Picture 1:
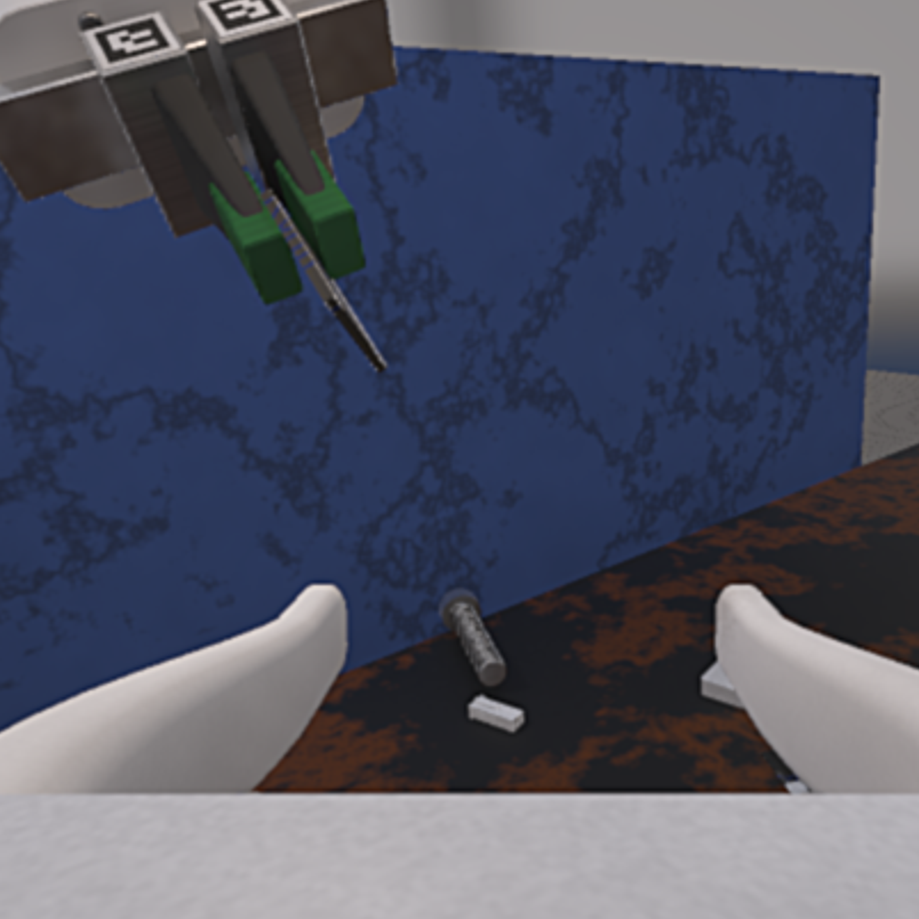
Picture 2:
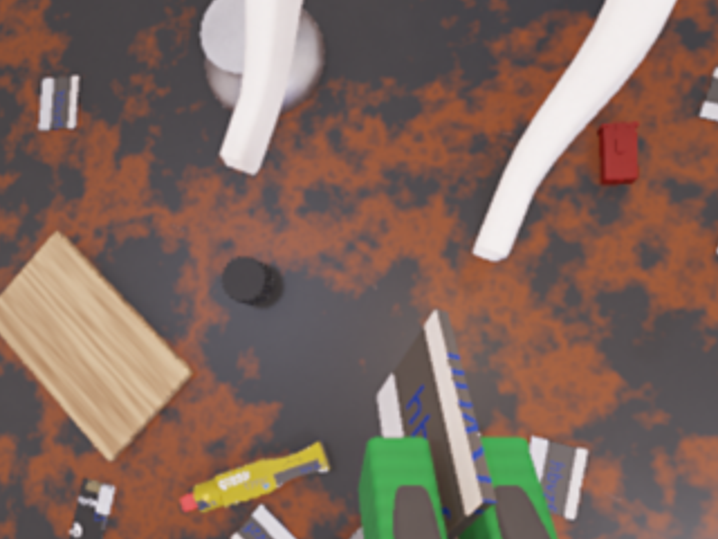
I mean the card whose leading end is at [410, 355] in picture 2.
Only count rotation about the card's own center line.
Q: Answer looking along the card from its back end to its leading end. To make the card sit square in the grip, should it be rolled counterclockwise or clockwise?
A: Counterclockwise
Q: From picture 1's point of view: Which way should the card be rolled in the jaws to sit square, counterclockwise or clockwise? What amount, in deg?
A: 16 degrees clockwise
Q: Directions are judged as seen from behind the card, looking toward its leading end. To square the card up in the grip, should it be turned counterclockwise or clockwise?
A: Counterclockwise
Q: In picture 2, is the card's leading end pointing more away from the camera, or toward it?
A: Away
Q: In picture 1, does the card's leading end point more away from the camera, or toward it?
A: Toward
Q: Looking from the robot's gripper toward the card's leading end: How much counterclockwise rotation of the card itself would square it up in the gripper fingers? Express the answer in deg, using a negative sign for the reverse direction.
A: 16
